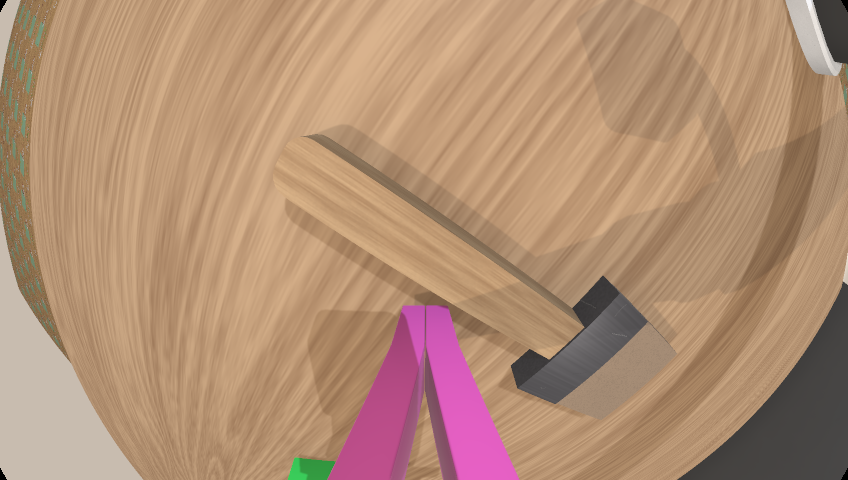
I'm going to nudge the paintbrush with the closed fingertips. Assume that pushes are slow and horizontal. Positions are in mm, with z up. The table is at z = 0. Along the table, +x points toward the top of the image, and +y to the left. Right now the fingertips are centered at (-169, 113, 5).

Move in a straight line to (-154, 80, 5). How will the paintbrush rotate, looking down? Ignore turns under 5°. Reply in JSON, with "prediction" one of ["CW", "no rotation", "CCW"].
{"prediction": "CW"}
